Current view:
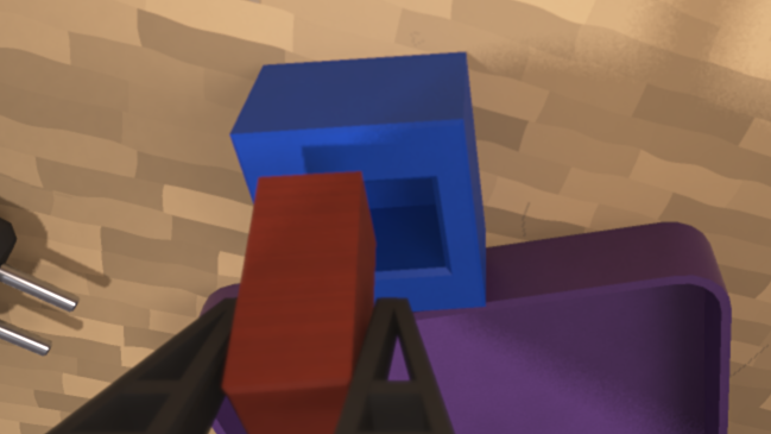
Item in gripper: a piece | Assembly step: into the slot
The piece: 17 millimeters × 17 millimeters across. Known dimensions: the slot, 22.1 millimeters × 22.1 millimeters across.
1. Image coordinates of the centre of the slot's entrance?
x=384, y=231
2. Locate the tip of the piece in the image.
x=320, y=208
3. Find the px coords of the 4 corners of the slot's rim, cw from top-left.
x=317, y=189, x=431, y=181, x=445, y=270, x=341, y=277
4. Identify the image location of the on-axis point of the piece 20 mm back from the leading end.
x=312, y=294
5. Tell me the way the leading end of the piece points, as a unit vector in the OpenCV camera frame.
[-0.10, -0.78, 0.62]
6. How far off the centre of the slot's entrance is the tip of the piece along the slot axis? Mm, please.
13.5 mm
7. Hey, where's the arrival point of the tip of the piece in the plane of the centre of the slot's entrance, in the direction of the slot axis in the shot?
x=331, y=168
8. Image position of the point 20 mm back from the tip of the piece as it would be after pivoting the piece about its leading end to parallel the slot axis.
x=300, y=280
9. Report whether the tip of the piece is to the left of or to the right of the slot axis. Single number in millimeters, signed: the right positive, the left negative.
-12.4
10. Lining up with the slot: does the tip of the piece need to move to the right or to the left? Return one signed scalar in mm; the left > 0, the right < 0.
-12.4
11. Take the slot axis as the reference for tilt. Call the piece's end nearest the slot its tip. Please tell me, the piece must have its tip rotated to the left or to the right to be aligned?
To the right.
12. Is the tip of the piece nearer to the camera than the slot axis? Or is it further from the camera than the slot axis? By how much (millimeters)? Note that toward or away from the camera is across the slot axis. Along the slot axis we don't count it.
11.8 mm nearer
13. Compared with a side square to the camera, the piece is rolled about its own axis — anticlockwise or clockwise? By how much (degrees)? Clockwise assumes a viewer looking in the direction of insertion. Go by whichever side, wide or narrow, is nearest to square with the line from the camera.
15° anticlockwise
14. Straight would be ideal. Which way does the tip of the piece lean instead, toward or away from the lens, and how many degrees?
Toward the lens, 8°
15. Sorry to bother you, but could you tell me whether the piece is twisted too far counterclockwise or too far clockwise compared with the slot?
Clockwise
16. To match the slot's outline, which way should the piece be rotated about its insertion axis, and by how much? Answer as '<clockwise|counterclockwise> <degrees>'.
counterclockwise 3
